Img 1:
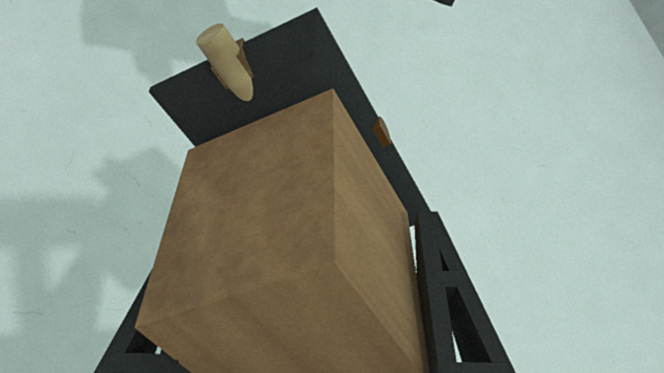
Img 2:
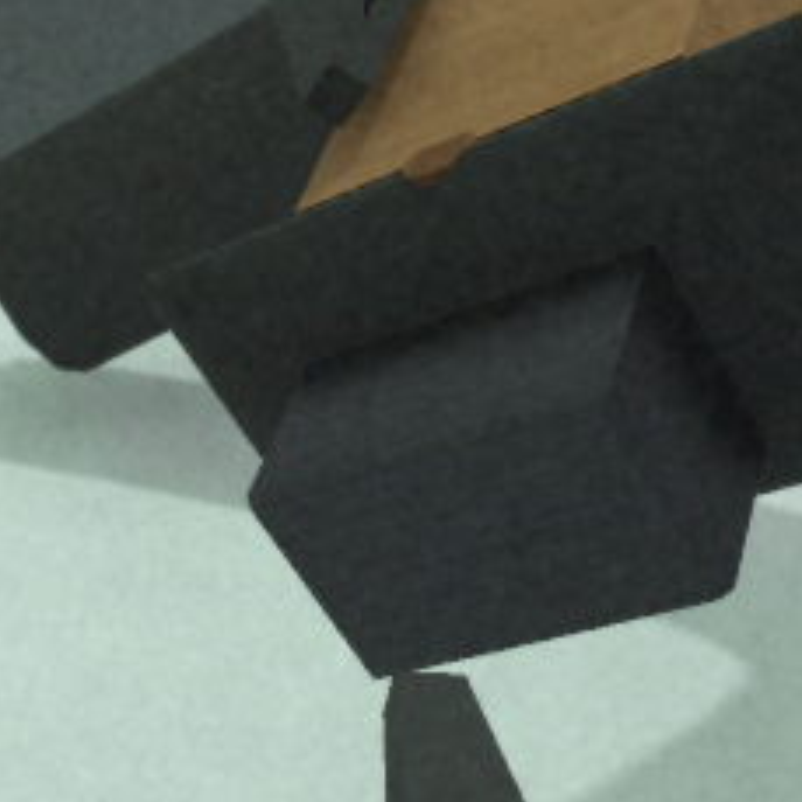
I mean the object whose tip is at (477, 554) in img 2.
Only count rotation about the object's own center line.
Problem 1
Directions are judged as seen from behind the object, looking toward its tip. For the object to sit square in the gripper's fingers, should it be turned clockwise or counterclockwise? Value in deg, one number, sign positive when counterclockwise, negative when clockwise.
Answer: -29.1
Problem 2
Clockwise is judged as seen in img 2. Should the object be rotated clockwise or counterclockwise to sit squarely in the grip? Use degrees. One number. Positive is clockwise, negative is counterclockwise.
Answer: -29.1
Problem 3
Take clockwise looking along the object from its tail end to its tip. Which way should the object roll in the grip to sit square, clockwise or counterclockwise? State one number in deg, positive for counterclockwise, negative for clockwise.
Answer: -29.1
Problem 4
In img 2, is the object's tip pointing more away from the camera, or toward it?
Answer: Toward
